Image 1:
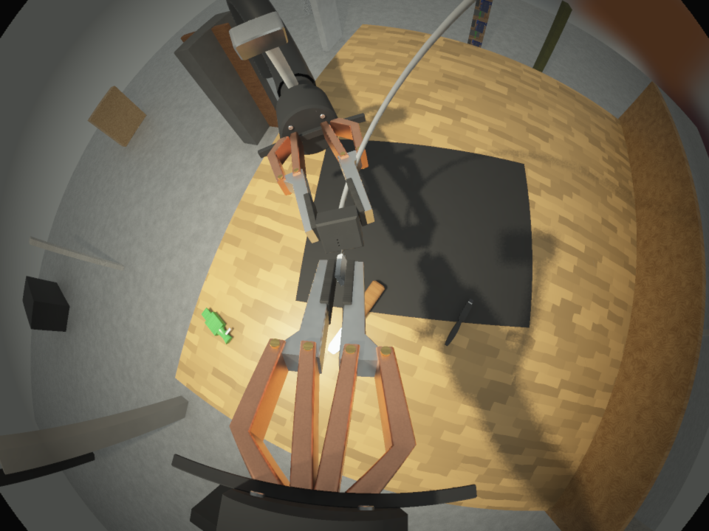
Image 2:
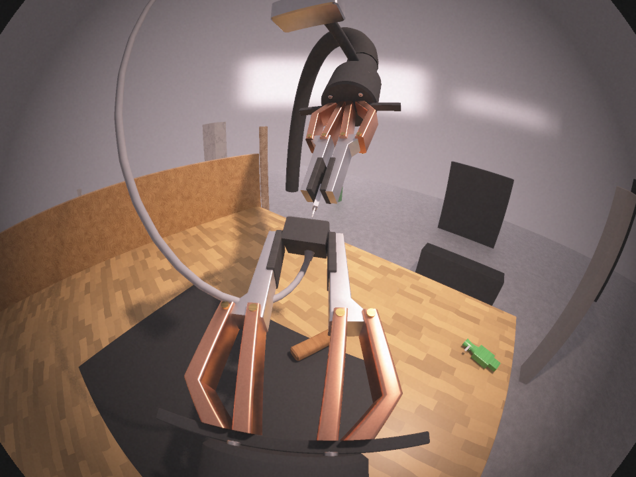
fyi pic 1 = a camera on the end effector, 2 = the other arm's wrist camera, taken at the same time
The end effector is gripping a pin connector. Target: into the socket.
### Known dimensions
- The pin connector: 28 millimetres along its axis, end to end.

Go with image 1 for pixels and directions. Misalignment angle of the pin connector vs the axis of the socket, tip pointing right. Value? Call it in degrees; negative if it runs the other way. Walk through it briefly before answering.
Tip at (343, 252)
20 mm back along its center line: (341, 272)
If it were straight, that would be at (344, 272)
The difference has a component of 2.8 px left
At about 1.62 px/mm, that's 2.8 / 1.62 = 1.7 mm
Its back end leans asin(1.7 / 20) = 5° that way, so its tip points right
Answer: 5

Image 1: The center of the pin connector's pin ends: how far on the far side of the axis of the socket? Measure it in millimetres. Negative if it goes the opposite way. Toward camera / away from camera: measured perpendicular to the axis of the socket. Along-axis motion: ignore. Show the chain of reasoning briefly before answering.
Image 1: tip at (343, 252), socket at (338, 243)
Image 2: tip at (312, 215), socket at (314, 230)
Let g be the gap along the axis, d the offset away from image 1's camera, and s the offset to the right in image 1
s ≈ 3.8 mm
In image 1 it looks 6.6 mm out along the axis: 0.58 g + 0.81 d - 0.01 s = 6.6
In image 2 it looks 10.4 mm out along the axis: 0.9 g - 0.4 d - 0.17 s = 10.4
Solving: g = 12.1 mm, d = -0.5 mm
Answer: -0.5
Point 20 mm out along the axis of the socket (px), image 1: (338, 260)
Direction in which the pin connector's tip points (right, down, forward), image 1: [0.05, -0.64, 0.77]
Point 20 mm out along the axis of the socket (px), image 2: (319, 207)
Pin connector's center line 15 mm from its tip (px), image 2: (317, 199)
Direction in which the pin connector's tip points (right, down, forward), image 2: [-0.26, 0.89, -0.37]
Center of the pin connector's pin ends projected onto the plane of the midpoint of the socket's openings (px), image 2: (309, 229)
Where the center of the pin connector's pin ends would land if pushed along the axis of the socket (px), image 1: (343, 242)

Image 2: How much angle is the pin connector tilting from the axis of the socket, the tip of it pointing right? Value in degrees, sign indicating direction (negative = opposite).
-4

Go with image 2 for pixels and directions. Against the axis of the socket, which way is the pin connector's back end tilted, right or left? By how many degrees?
4° right
